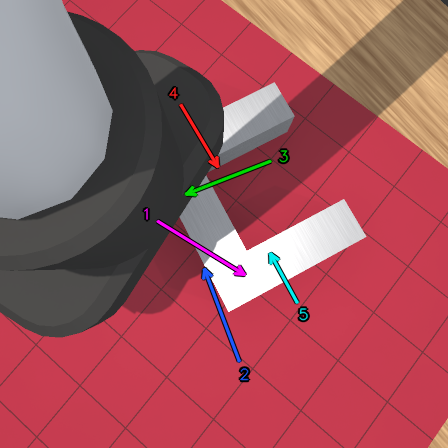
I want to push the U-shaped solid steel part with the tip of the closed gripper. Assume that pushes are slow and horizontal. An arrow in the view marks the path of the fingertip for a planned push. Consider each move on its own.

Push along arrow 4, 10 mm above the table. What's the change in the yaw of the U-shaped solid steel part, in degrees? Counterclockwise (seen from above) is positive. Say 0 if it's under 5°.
0

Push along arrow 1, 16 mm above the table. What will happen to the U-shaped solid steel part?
It slides, and turns counterclockwise by about 15° (seen from above).
